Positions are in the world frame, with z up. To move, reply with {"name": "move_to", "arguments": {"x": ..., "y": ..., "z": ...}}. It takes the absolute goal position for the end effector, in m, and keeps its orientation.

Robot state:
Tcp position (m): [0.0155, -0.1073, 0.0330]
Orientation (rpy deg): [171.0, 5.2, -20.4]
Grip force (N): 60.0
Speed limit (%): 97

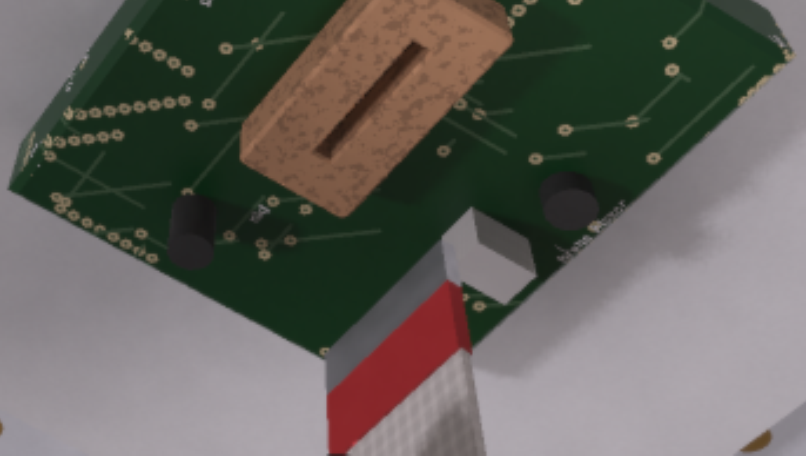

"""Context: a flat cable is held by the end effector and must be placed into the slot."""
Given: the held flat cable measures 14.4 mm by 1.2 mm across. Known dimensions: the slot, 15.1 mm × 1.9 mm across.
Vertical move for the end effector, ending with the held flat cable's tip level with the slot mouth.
{"name": "move_to", "arguments": {"x": 0.0155, "y": -0.1073, "z": 0.0082}}
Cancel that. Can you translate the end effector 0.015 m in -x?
{"name": "move_to", "arguments": {"x": 0.0005, "y": -0.1073, "z": 0.0330}}
